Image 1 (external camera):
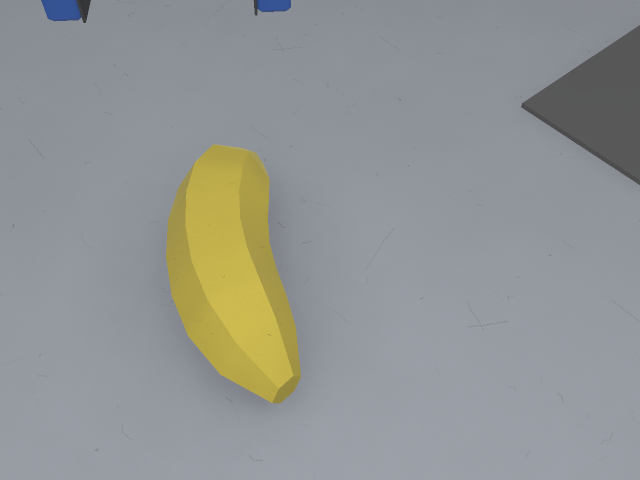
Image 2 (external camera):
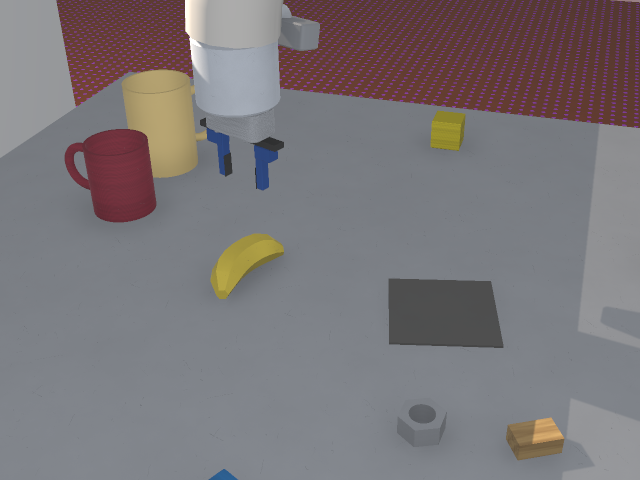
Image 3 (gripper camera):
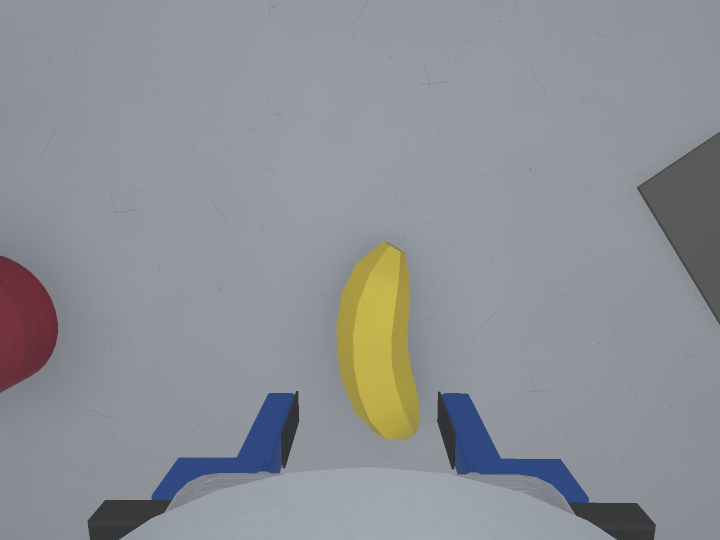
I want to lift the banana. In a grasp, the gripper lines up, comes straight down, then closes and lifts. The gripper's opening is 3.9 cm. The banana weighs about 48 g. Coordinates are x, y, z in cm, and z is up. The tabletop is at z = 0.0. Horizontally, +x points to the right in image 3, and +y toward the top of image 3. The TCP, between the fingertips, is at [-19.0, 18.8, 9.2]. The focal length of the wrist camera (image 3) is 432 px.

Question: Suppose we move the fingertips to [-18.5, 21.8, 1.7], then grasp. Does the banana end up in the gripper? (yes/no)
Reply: no
